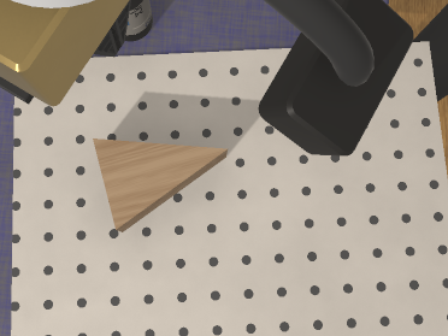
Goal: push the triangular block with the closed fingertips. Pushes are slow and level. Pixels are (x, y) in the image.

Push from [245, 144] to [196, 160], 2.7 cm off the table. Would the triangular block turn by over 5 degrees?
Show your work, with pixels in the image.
In the image, it goes mostly left.
The center of mass is at [148, 175].
The push's line passes through the center of mass.
Pushing left, through the center of mass, slides it with almost no turn.
Answer: No
